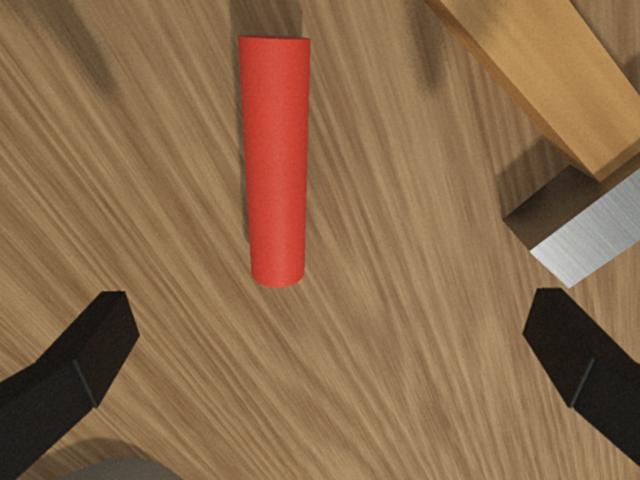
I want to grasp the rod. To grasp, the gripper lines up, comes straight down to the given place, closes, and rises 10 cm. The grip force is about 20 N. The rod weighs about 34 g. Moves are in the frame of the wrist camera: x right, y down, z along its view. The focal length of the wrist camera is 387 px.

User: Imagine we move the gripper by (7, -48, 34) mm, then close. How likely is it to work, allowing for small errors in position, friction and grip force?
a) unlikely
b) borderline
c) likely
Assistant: b

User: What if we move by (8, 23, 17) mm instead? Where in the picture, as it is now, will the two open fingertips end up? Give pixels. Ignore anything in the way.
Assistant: (182, 377) and (524, 376)

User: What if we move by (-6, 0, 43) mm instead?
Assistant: (172, 292) and (452, 290)

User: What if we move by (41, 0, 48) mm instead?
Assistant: (292, 290) and (565, 289)
